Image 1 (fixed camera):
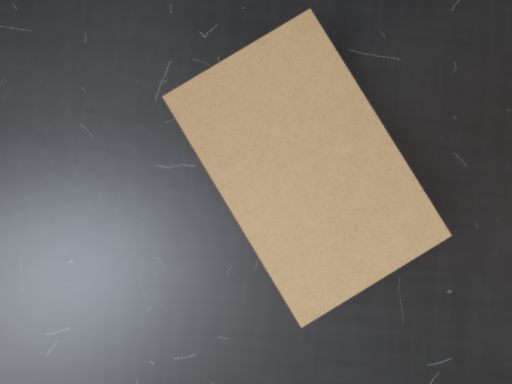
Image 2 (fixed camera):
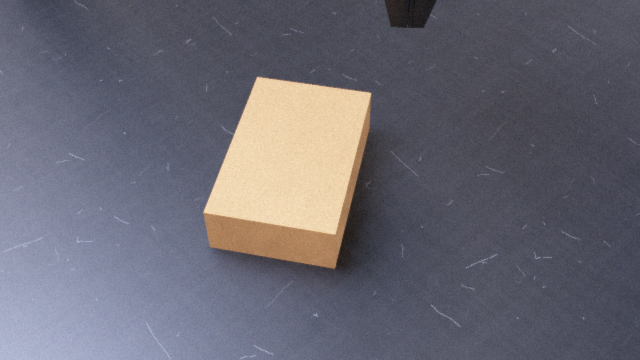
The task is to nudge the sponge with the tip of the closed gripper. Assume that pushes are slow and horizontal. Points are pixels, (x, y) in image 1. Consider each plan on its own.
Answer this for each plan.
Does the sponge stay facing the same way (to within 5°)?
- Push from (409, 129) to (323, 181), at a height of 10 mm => No.
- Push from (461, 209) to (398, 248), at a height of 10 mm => No.
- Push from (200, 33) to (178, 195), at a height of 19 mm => No.
